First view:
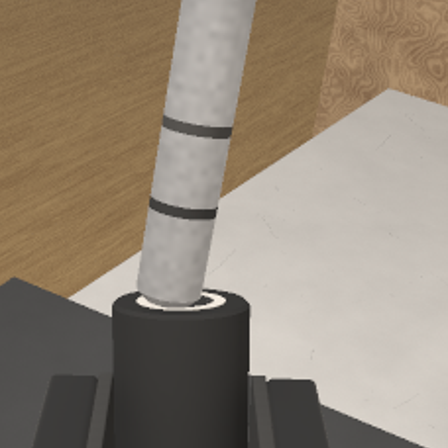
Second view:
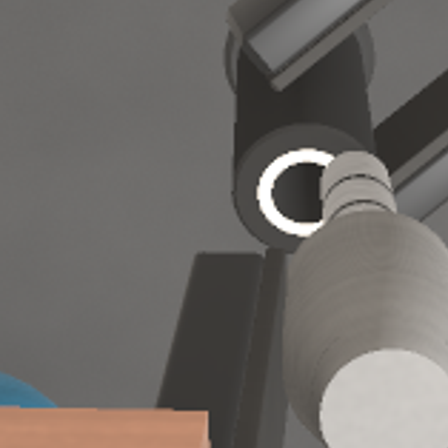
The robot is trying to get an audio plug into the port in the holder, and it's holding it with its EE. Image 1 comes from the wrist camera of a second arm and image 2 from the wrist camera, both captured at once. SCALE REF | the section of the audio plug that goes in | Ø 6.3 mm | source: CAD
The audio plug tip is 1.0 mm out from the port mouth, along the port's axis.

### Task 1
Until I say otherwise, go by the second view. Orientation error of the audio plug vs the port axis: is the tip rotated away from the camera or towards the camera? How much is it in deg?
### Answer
away, 12 degrees
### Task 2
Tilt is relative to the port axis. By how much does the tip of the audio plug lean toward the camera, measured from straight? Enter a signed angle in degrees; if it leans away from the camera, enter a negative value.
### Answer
-12°
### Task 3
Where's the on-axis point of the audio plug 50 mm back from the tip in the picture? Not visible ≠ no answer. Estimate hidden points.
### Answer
(389, 410)
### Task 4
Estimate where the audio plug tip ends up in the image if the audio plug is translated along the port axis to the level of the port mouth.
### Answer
(354, 176)
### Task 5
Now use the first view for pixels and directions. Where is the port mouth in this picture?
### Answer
(181, 300)
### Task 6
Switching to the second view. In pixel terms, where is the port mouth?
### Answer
(306, 193)
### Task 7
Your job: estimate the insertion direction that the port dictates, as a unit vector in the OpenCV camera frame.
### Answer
[-0.07, -0.47, 0.88]
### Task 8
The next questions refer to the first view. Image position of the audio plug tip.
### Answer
(167, 300)
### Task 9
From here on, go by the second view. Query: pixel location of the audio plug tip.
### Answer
(354, 181)
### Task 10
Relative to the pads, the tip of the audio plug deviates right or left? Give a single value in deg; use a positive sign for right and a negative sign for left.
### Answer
-4
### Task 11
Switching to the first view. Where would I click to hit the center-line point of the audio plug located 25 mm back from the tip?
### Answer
(213, 33)
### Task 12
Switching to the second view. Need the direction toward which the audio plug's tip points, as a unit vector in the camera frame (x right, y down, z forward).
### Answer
[-0.06, -0.28, 0.96]
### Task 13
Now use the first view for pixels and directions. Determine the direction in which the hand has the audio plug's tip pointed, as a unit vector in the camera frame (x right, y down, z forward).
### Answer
[-0.16, 0.91, 0.37]
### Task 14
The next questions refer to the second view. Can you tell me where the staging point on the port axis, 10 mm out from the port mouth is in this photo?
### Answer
(309, 246)
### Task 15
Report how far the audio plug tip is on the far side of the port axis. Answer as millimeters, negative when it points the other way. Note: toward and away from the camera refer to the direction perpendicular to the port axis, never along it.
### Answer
-1
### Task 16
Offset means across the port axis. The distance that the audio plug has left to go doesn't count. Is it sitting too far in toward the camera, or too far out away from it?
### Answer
Too far in toward the camera
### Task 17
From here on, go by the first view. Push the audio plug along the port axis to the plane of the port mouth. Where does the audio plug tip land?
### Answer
(167, 310)
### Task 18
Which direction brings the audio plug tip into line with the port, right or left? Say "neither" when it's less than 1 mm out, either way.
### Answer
right
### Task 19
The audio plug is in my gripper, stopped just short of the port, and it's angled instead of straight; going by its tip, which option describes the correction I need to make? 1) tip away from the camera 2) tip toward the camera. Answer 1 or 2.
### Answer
2
